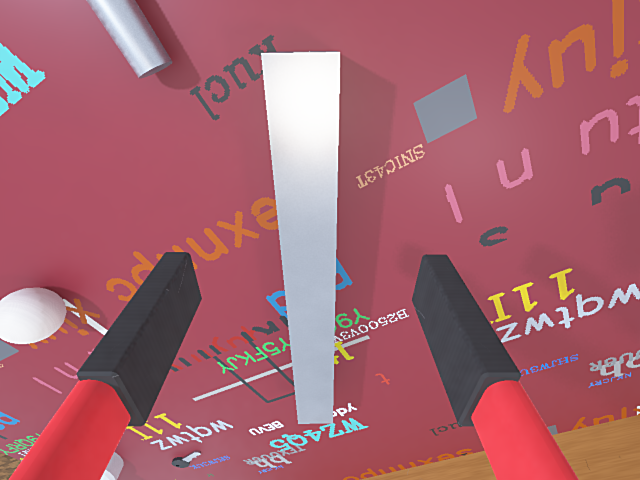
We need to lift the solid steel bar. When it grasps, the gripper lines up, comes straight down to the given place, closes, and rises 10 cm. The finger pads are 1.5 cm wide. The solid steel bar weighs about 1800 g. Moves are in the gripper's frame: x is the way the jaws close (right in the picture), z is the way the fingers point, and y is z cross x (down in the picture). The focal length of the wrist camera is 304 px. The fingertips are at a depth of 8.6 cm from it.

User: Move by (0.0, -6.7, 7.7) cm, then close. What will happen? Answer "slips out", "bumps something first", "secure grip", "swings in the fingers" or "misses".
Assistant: misses

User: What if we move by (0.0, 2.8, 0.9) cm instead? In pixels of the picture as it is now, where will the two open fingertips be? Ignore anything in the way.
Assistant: (220, 321) and (394, 322)

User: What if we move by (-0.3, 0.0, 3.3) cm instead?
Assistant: (218, 220) and (384, 221)

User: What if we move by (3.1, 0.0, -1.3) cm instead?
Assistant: (304, 311) and (551, 313)
